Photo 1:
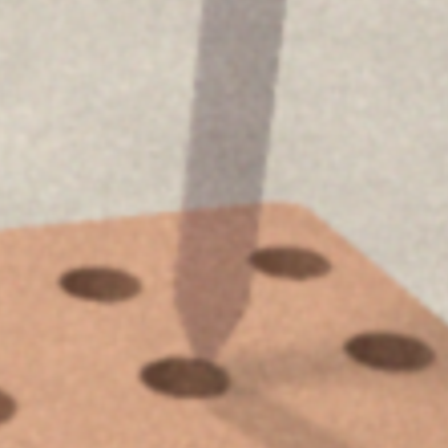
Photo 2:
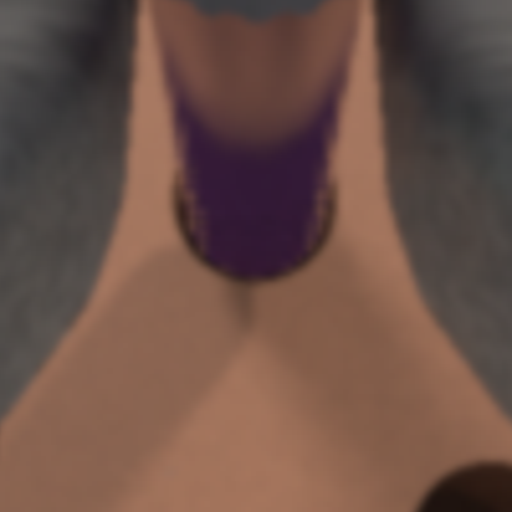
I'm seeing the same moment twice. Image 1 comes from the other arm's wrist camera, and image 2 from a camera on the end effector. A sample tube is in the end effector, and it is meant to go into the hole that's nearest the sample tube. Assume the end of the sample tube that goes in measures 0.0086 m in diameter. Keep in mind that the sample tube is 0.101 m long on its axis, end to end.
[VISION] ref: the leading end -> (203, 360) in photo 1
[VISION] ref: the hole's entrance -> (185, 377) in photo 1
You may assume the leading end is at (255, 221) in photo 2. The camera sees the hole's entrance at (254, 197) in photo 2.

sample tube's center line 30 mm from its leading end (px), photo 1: (232, 108)
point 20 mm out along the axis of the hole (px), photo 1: (202, 215)
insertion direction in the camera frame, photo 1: [-0.01, 0.87, 0.50]
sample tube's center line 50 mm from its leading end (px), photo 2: (255, 91)
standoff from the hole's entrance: 2.6 mm
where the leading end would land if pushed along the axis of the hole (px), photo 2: (255, 227)
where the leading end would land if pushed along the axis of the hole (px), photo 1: (201, 380)
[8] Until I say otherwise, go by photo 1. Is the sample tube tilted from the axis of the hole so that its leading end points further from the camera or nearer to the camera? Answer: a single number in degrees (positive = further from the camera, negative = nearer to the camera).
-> 0
